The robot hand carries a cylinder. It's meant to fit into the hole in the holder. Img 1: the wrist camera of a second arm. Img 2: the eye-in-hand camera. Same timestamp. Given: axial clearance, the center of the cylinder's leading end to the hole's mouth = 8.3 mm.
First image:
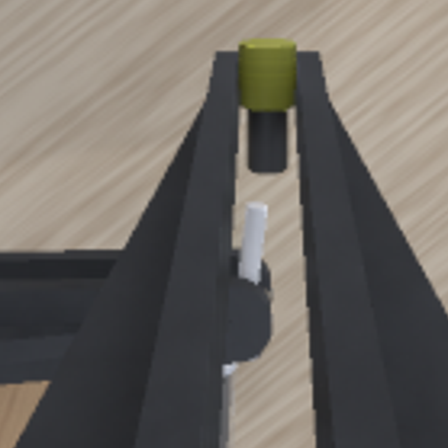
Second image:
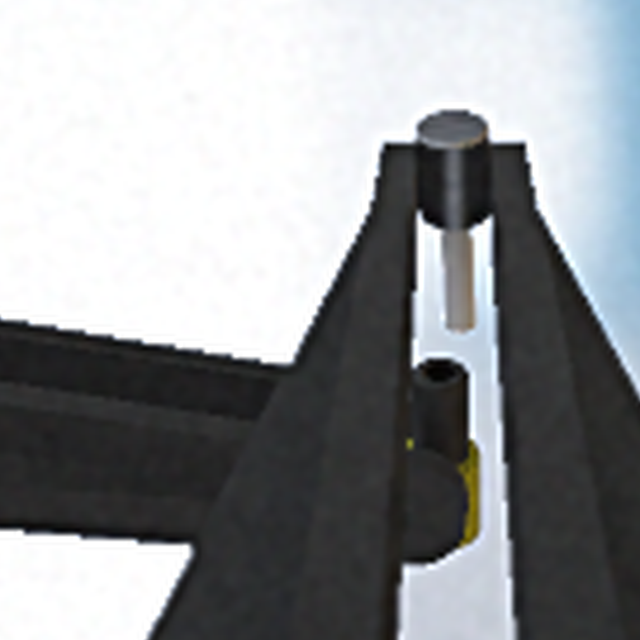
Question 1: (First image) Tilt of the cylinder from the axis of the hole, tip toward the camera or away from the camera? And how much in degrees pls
1 degree away
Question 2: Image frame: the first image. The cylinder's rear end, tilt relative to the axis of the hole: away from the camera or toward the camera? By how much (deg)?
1 degree toward
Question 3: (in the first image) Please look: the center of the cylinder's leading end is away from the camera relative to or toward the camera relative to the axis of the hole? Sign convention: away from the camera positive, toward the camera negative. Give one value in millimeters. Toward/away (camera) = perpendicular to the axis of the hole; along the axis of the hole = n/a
+3.0
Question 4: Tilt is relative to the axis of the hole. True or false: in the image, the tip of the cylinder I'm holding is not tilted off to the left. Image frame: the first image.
True
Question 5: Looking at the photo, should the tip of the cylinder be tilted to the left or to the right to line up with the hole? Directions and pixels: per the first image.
To the left.
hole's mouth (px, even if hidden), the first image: (267, 169)
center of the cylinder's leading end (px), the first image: (257, 204)
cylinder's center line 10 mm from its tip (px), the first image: (251, 252)
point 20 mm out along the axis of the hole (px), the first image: (267, 266)
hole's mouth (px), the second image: (439, 371)
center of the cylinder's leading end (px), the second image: (460, 325)
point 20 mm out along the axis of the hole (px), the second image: (436, 240)
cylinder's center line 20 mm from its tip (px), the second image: (454, 198)
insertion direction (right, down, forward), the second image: [0.02, 0.96, 0.29]
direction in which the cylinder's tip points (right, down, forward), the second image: [0.05, 0.92, 0.40]
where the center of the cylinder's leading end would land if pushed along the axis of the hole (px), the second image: (461, 379)
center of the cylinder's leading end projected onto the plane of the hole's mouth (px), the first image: (257, 164)
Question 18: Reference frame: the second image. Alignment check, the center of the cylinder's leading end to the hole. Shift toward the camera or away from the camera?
away
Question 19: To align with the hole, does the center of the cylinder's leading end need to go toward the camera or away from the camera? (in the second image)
away
